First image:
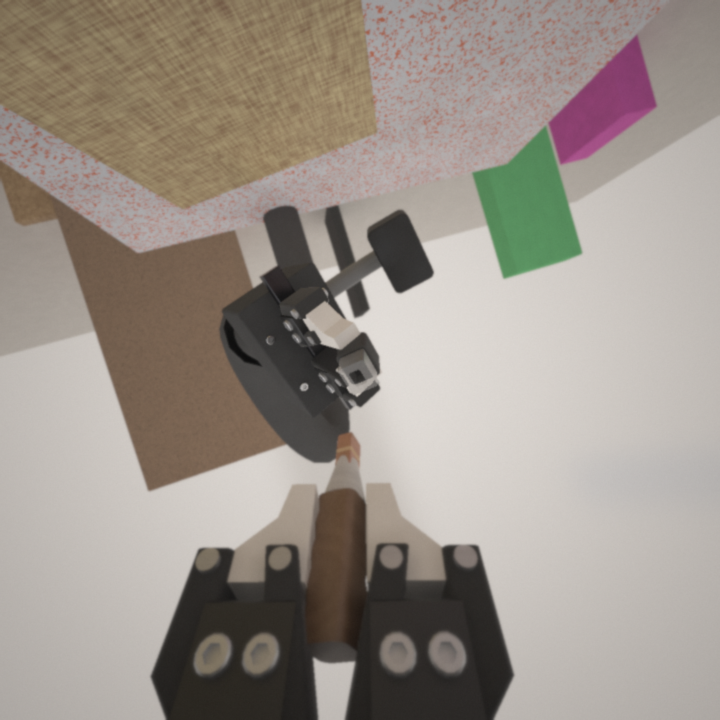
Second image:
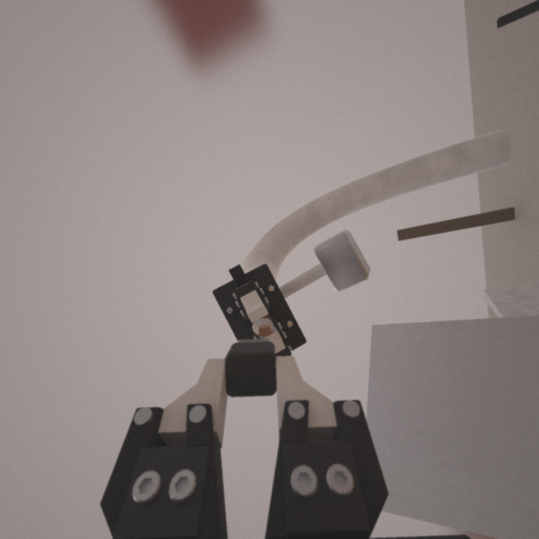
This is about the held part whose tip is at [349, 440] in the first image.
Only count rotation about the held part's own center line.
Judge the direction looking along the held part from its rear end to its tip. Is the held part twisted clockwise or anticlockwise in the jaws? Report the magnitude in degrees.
Anticlockwise, 22°
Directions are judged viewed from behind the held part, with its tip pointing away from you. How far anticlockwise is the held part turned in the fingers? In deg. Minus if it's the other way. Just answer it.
22
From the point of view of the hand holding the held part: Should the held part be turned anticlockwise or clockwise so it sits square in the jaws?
Clockwise
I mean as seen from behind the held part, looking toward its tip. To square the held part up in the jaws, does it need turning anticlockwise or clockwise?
Clockwise
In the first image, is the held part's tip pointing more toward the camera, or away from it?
Away
